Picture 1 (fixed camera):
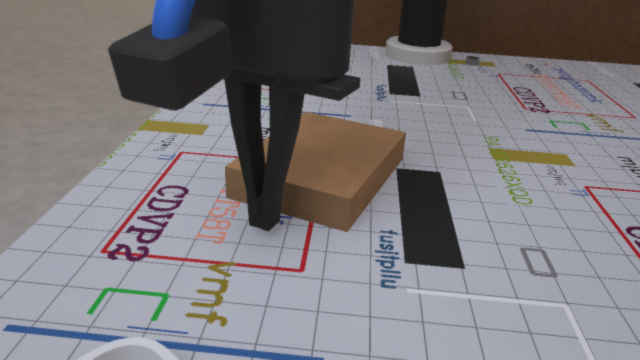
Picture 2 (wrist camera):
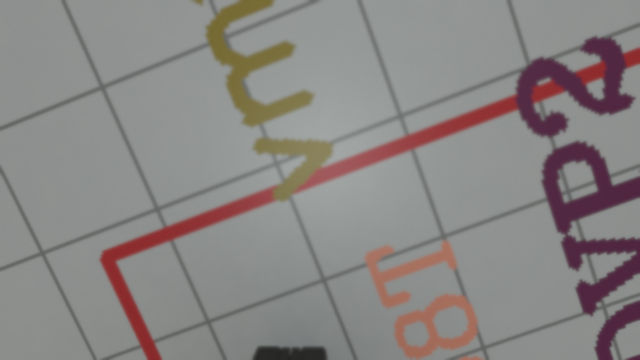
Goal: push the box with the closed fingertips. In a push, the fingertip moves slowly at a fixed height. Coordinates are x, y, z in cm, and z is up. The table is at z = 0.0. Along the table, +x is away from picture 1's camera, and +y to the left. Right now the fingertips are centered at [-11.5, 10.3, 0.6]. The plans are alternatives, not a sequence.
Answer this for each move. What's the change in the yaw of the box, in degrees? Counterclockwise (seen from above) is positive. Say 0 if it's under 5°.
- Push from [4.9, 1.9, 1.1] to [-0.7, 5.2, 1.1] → 0
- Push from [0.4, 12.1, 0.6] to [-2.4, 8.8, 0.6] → 0
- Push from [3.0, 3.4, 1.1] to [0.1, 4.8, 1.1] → 0
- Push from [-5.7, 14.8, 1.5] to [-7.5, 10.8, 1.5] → 17
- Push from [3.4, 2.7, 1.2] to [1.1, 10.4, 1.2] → 29
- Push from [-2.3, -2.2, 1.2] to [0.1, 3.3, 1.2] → 21
